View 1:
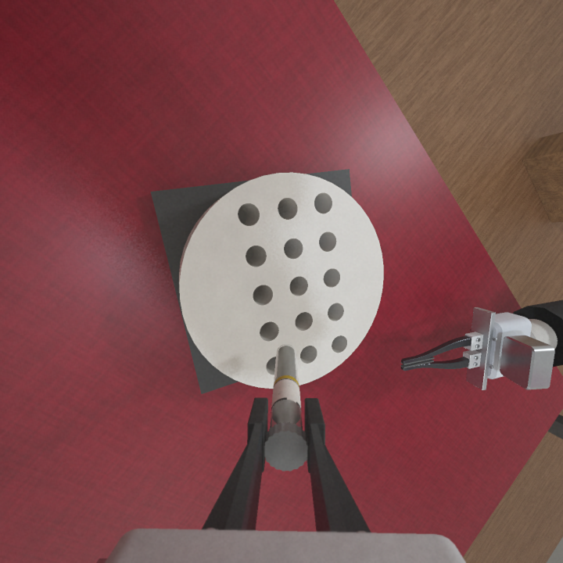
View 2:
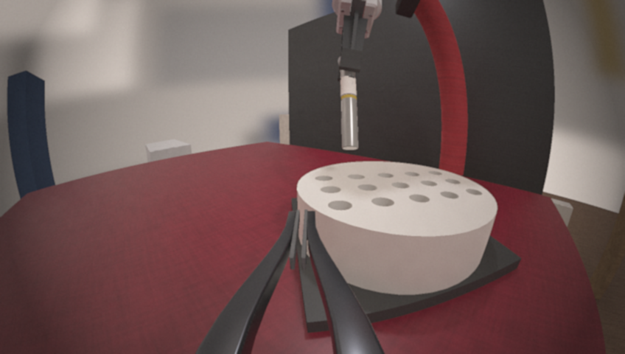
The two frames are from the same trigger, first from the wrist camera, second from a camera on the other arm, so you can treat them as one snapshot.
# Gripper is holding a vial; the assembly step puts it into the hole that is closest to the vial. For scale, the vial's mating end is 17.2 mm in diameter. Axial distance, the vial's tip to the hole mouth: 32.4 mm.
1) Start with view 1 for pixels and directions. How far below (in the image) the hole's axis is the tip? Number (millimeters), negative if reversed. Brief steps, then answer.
Tip at (286, 352), hole at (269, 331)
Gap along the axis ≈ 32.4 mm
Pushed straight in, it lands at (274, 339)
Its miss has a component of 8.5 px down in the image
Scale that way ≈ 0.99 px/mm
Offset = 8.5 / 0.99 = 8.6 mm
So: 8.6
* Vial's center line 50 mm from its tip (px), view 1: (286, 383)
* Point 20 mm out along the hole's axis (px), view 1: (276, 339)
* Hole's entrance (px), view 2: (356, 176)
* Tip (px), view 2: (350, 148)
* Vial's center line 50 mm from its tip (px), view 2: (349, 104)
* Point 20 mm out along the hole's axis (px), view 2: (356, 159)
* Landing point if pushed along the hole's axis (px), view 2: (349, 177)

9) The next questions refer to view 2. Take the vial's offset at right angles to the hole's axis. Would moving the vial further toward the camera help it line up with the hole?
No

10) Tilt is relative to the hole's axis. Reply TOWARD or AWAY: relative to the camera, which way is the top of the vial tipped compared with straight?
AWAY

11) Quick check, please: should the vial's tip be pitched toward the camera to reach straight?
No
